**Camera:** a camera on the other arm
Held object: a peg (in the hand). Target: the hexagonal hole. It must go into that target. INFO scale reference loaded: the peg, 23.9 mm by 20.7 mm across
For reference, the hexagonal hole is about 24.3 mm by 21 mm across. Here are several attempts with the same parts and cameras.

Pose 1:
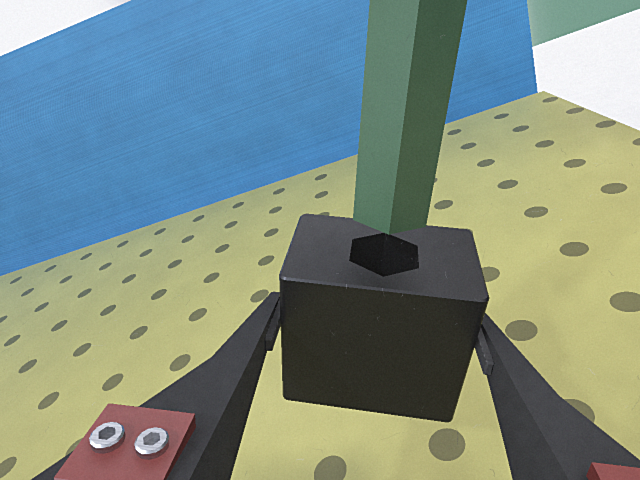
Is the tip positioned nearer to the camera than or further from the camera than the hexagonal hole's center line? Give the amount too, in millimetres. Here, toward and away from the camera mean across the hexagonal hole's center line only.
0 mm
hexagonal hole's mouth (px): (384, 253)
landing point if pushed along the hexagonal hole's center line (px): (384, 253)

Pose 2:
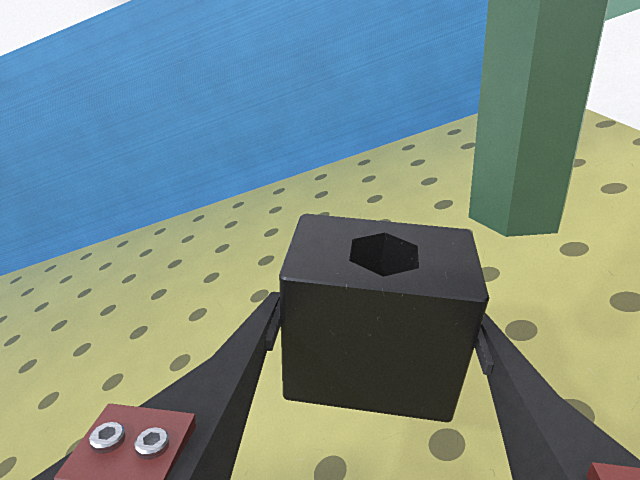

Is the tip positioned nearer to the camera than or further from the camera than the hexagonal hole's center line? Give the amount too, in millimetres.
nearer, 5 mm
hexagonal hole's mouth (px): (384, 253)
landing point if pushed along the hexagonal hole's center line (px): (493, 287)

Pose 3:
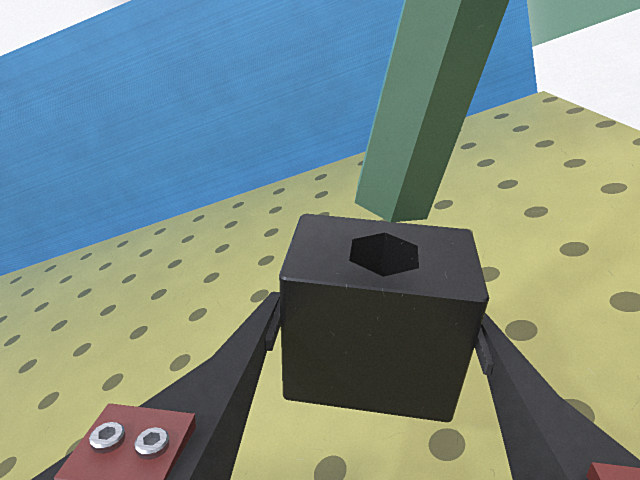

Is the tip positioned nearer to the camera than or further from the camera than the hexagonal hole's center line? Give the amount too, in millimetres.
0 mm
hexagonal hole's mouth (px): (384, 253)
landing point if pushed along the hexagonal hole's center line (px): (384, 253)

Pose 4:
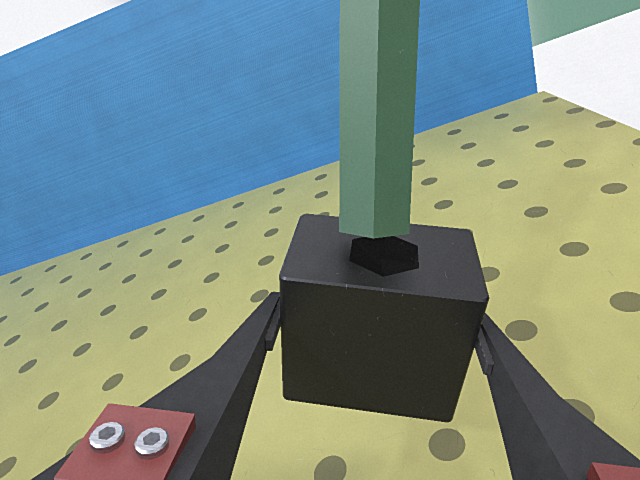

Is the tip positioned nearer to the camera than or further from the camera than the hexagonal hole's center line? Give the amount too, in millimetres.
further, 3 mm
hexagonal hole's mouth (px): (384, 253)
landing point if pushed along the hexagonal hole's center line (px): (372, 246)

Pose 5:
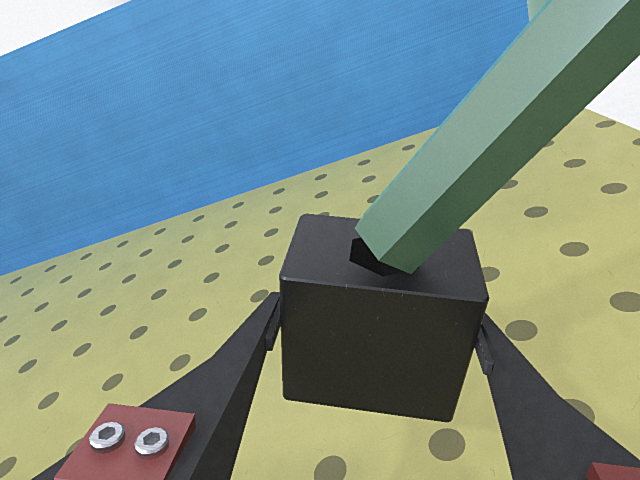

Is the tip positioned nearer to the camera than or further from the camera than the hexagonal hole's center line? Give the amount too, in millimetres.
nearer, 5 mm
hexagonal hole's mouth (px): (384, 253)
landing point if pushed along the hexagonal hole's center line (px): (384, 261)
